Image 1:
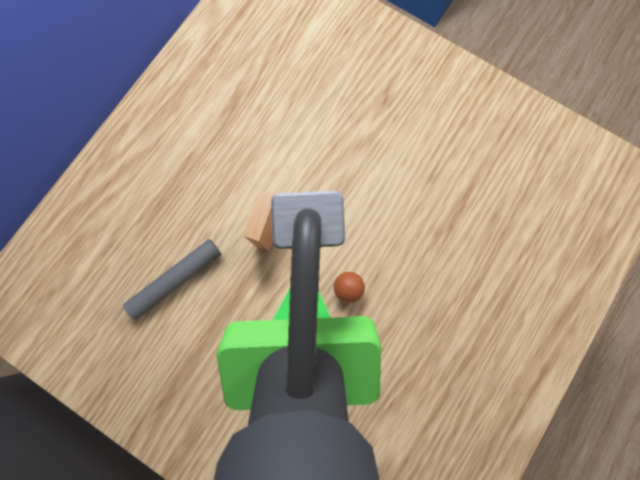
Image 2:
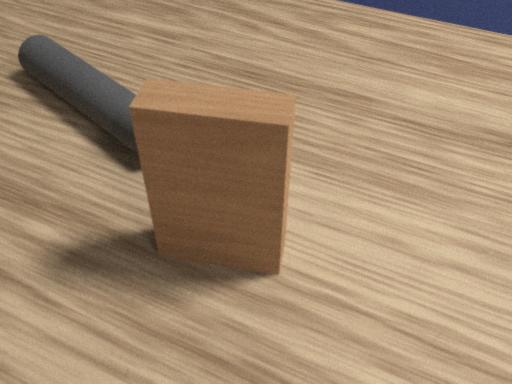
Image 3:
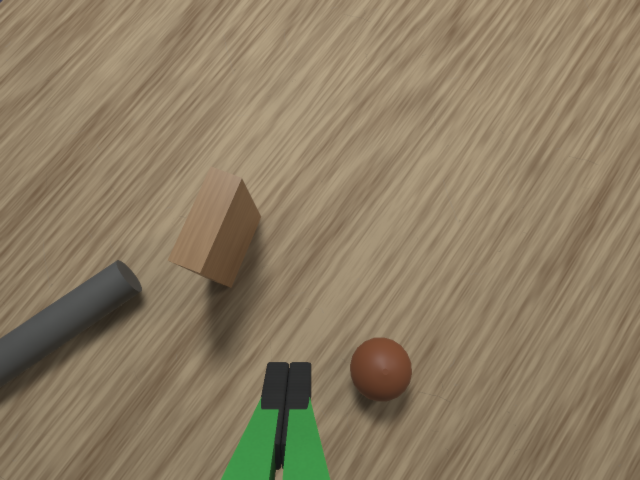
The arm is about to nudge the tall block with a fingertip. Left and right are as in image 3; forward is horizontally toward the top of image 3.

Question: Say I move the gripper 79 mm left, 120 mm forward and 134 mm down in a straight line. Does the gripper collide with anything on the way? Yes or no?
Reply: Yes
